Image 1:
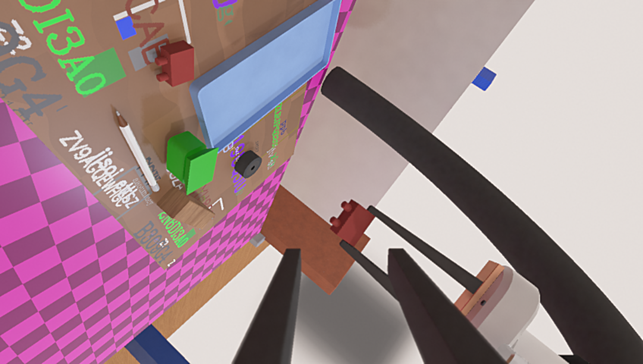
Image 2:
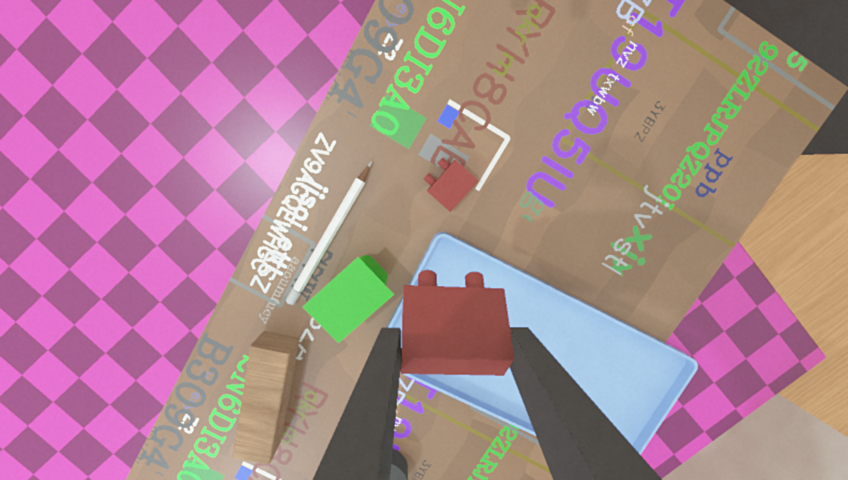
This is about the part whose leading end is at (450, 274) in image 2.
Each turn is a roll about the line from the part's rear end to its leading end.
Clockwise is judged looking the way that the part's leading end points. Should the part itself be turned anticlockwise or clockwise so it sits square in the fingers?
anticlockwise
